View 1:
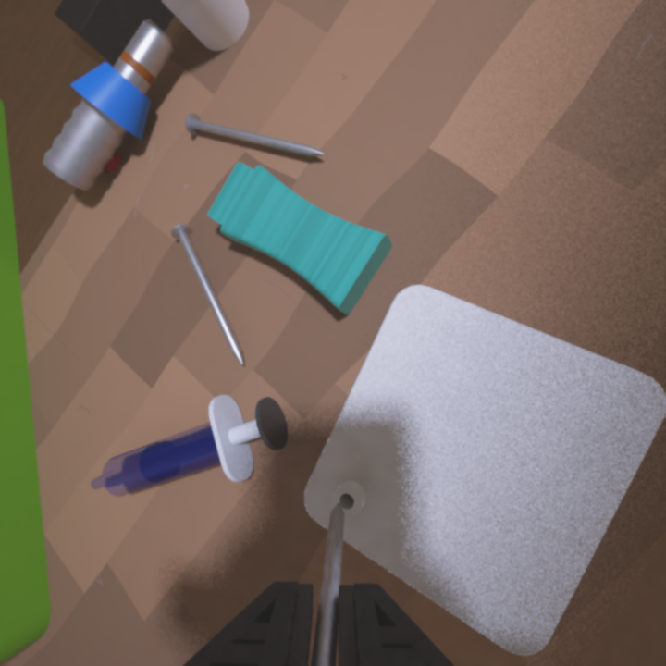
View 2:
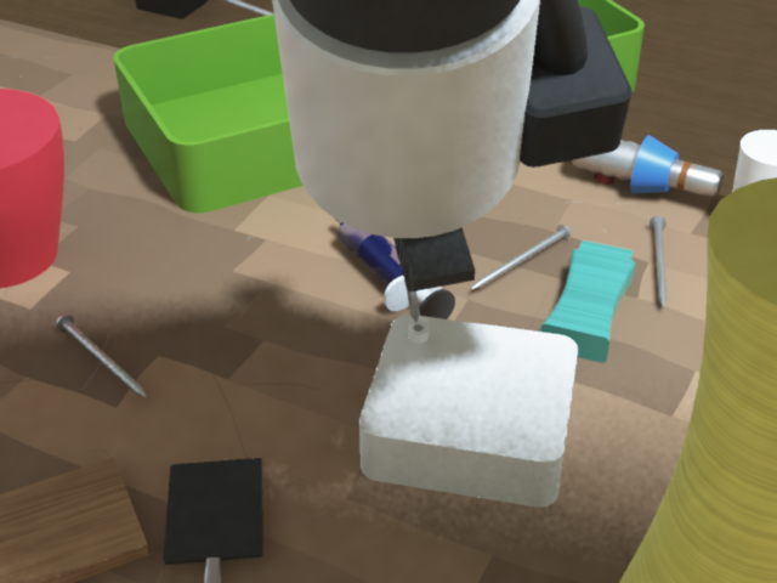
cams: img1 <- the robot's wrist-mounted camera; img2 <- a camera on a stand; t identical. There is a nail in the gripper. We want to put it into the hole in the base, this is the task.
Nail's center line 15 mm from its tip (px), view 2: [412, 297]
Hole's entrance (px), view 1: [346, 501]
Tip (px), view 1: [338, 503]
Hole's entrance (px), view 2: [418, 327]
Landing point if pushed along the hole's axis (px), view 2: [416, 325]
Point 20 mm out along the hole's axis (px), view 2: [418, 282]
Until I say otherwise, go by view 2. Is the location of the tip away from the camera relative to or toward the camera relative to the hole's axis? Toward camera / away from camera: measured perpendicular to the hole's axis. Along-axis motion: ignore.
Away
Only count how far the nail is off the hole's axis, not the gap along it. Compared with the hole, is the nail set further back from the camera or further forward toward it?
Further back
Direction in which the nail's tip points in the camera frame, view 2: [0.11, 0.57, 0.81]
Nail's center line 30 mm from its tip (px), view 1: [329, 598]
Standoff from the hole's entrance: 1 mm
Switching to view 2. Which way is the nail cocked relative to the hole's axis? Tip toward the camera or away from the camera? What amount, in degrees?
Away, 16.3 degrees
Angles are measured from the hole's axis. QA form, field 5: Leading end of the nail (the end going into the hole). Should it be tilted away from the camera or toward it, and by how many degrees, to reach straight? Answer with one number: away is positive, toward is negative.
-16.3°
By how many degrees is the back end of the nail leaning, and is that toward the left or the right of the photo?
5.3°, toward the left.
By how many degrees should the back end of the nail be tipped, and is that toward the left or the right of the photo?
5.3°, toward the right.
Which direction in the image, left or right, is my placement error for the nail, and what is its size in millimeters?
Left, 1 mm
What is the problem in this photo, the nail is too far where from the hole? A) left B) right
A
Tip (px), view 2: [416, 322]
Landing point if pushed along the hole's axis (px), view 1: [340, 501]
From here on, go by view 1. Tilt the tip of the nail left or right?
Right
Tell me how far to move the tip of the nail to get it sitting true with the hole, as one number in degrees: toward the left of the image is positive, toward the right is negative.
-14.2°
